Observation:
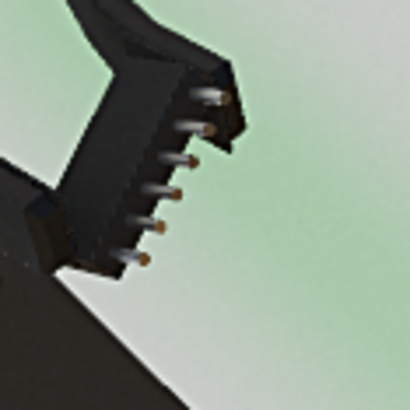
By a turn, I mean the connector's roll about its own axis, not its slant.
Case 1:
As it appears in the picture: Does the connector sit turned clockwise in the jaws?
no

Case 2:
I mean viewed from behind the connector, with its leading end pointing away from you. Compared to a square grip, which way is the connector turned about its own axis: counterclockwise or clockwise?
clockwise
